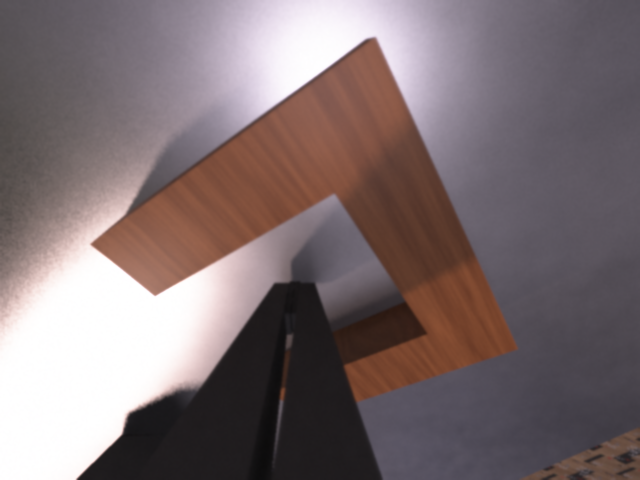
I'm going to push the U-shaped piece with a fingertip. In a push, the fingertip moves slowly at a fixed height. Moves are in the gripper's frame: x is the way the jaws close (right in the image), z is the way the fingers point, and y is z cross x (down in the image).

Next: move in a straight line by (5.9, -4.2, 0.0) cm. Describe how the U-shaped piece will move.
It slides along with almost no turn.

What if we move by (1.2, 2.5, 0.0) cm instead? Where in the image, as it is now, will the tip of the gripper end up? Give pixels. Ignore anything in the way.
(323, 330)

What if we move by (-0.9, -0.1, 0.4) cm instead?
(276, 283)
